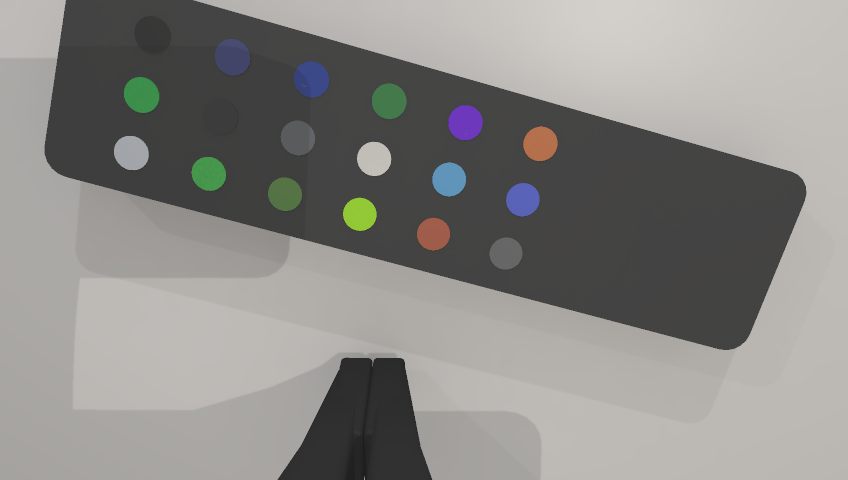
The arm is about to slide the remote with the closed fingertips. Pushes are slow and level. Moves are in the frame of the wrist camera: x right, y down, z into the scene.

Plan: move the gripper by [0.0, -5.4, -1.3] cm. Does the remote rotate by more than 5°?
Yes

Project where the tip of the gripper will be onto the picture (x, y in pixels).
[367, 147]

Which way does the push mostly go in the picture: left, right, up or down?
up
